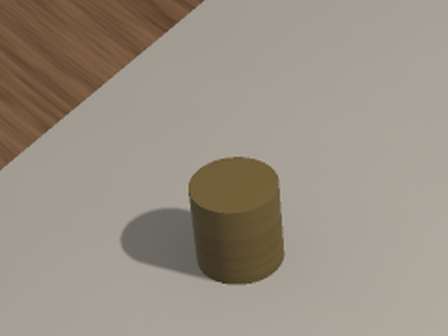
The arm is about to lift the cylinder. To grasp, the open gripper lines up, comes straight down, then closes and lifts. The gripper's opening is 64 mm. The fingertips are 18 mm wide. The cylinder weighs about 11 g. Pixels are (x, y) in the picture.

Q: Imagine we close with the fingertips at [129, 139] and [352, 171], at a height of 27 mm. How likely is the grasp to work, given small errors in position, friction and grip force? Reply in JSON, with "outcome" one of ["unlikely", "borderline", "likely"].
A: {"outcome": "unlikely"}
